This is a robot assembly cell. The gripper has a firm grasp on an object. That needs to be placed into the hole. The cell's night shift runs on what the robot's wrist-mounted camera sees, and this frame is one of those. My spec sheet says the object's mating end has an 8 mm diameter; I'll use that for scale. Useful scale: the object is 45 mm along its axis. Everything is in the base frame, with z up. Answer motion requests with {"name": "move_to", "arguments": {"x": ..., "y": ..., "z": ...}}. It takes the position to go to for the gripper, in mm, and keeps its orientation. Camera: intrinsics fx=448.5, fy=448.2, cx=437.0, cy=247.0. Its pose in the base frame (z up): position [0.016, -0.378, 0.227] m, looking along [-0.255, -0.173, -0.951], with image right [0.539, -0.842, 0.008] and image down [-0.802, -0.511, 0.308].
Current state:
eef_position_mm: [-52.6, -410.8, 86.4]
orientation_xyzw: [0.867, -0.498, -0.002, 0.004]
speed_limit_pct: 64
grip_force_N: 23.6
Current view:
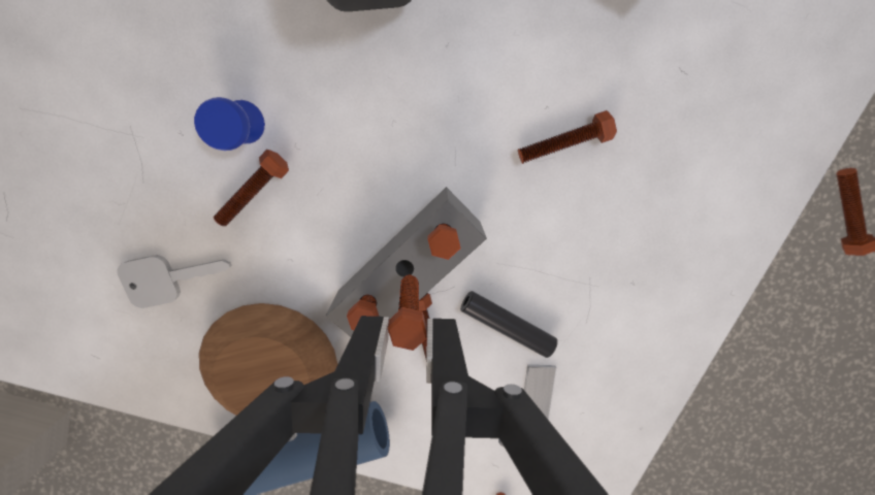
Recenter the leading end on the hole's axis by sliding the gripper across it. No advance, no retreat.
{"name": "move_to", "arguments": {"x": -53.2, "y": -407.6, "z": 86.4}}
